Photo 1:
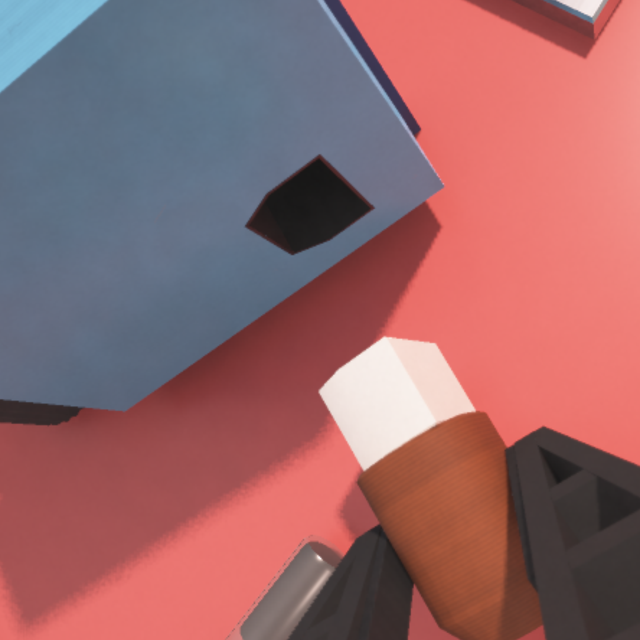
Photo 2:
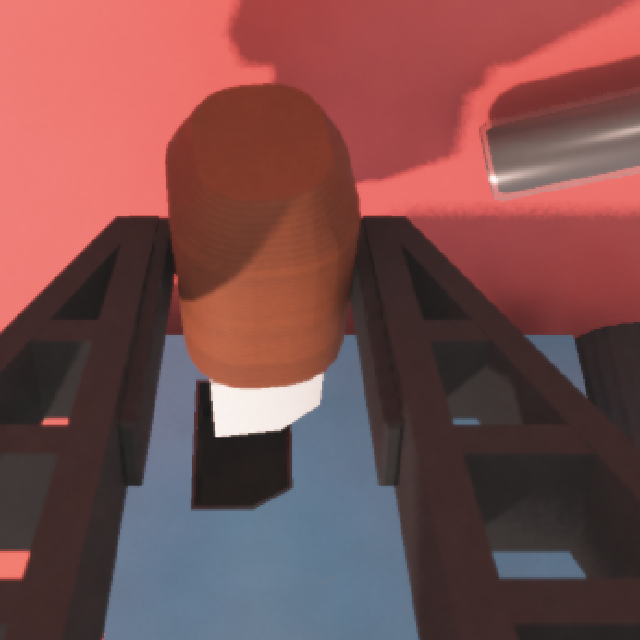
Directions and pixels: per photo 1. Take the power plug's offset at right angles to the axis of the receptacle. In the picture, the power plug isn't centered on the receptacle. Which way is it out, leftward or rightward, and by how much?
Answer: Leftward, 2.7 mm

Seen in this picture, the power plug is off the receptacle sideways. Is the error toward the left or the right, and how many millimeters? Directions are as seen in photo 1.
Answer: Toward the left, 2.7 mm

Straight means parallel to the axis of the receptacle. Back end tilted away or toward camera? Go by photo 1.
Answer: away

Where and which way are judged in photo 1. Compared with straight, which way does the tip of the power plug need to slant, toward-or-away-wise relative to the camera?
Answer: Away from the camera

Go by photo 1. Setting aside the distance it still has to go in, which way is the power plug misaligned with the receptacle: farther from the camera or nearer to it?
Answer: Farther
